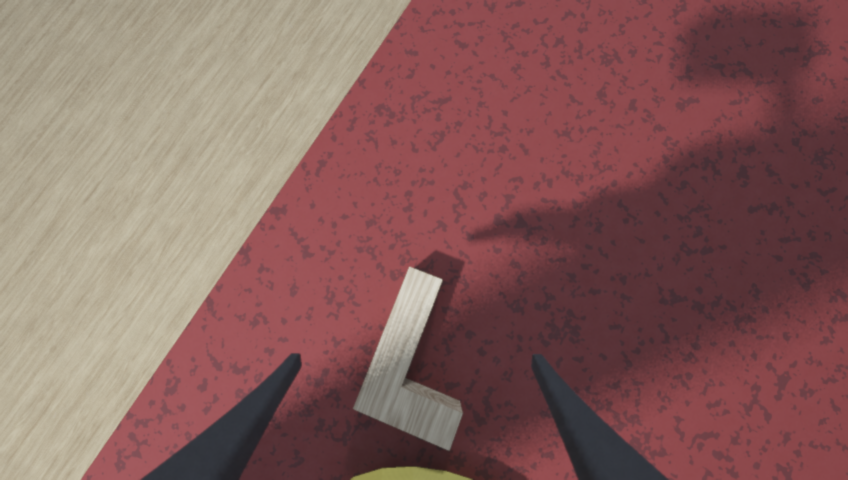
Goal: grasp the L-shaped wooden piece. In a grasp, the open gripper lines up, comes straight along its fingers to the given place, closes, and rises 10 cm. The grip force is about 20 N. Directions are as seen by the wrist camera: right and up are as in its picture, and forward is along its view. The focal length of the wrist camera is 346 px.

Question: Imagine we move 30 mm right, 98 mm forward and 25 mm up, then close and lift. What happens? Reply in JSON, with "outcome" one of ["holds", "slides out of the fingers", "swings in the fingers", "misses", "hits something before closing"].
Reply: {"outcome": "slides out of the fingers"}

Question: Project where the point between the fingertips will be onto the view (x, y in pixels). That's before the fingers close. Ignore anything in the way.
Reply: (464, 270)
